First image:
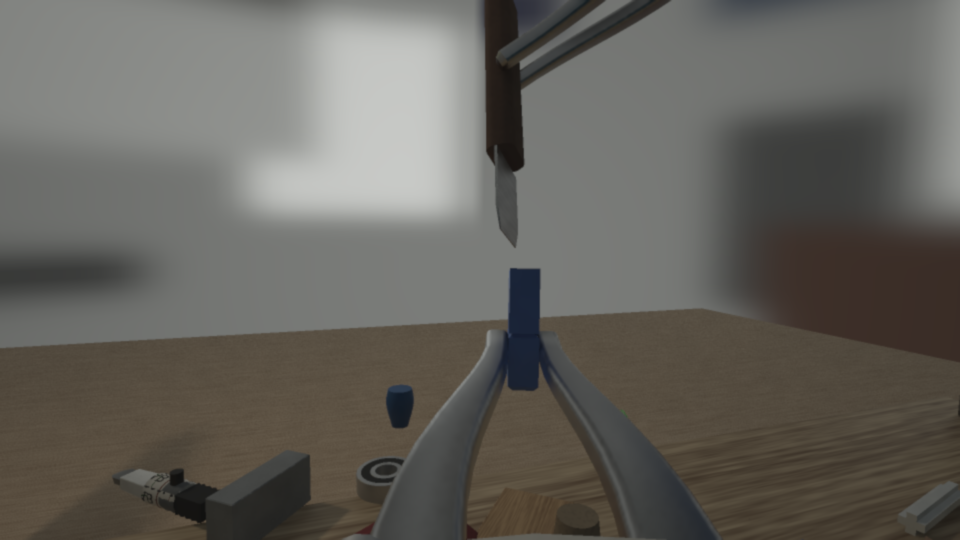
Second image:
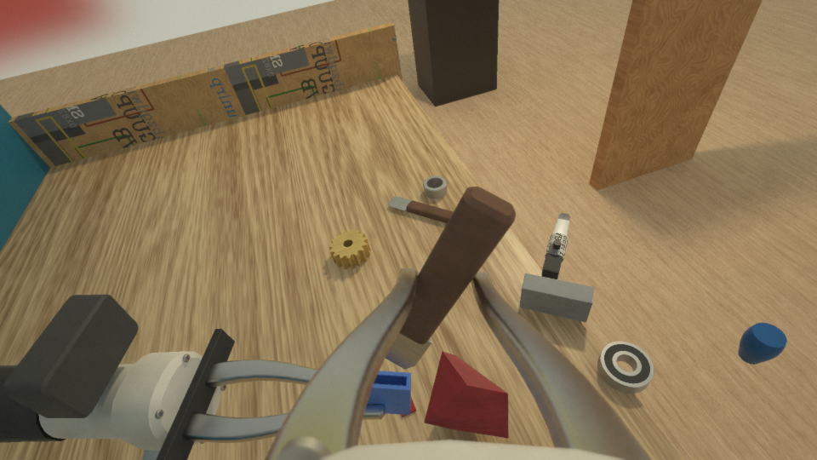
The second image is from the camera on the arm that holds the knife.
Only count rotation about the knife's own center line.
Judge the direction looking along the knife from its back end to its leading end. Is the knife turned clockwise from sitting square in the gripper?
Yes
